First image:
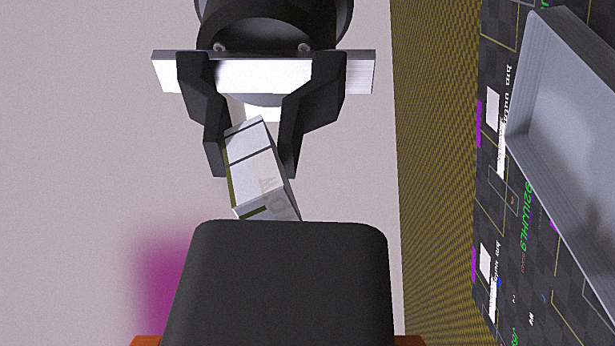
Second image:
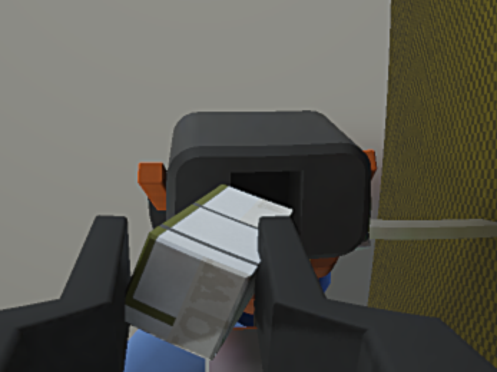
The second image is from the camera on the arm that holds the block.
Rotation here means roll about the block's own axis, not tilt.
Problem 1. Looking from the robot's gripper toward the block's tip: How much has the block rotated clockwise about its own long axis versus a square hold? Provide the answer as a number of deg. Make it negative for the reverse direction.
20
